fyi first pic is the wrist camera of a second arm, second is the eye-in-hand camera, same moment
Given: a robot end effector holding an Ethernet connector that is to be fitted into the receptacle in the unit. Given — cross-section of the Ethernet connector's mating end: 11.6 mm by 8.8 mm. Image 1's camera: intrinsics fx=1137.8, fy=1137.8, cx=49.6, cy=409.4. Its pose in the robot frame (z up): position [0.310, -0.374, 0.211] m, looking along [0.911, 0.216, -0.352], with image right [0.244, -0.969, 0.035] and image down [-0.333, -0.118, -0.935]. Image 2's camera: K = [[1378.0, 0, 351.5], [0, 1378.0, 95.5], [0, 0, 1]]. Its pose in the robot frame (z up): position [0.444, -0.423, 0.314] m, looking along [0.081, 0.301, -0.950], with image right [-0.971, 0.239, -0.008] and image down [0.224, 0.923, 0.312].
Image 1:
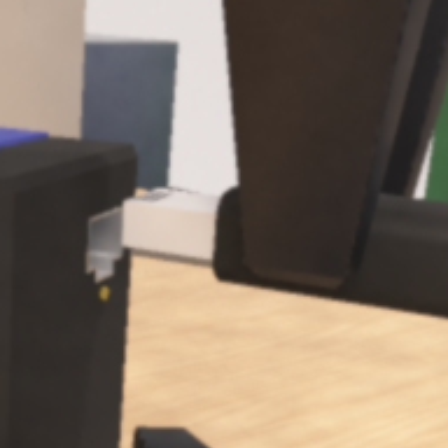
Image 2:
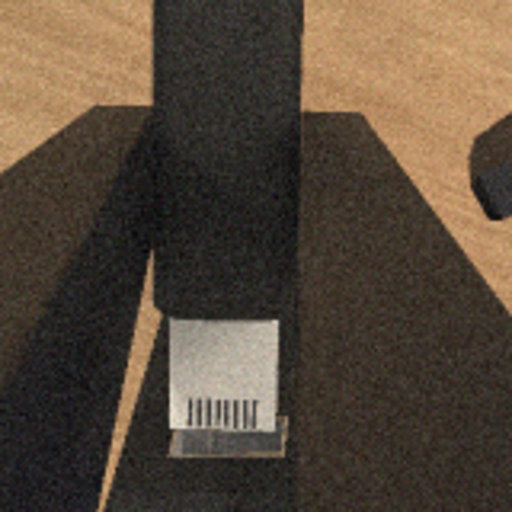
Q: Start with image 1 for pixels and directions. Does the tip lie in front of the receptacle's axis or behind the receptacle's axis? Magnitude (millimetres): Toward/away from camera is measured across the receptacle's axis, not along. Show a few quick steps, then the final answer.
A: Image 1: tip at [139, 216], receptacle at [106, 238]
Image 2: tip at [223, 415], receptacle at [229, 436]
Let g be the gap along the axis, d the offset away from image 1's camera, and s the offset downward in image 1
s ≈ -4.0 mm
In image 1 it looks 4.5 mm out along the axis: 0.92 g + 0.39 d = 4.5
In image 2 it looks -0.5 mm across the axis (right is positive): -0.94 d + 0.33 s = -0.5
Solving: g = 5.3 mm, d = -0.9 mm
=> in front, 0.9 mm
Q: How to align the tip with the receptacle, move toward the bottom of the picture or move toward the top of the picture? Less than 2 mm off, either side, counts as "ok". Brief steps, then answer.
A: Tip at [139, 216], receptacle at [106, 238]
Gap along the axis ≈ 5.3 mm
Pushed straight in, it lands at [107, 212]
Its miss has a component of 26.2 px toward the top of the picture
Scale that way ≈ 6.62 px/mm
Offset = 26.2 / 6.62 = 4.0 mm
=> down
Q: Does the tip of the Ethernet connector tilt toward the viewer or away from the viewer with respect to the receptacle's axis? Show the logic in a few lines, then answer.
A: If it were straight, the Ethernet connector would be seen about 69° from end-on
It's seen about 65° from end-on
Its rear end leans 69 - 65 = 4° toward the viewer, so its tip points away from the viewer
=> away
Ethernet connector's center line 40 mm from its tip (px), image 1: [406, 253]
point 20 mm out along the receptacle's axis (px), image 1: [230, 255]
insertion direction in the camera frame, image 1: [-0.89, -0.19, 0.41]
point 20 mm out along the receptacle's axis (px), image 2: [220, 279]
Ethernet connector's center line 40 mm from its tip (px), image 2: [228, 74]
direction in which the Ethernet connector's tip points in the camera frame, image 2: [-0.04, 0.95, 0.31]
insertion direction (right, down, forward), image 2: [0.02, 0.95, 0.31]
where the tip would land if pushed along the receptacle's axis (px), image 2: [226, 456]
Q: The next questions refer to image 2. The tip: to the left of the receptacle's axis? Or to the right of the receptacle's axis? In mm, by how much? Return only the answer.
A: left, 0.5 mm
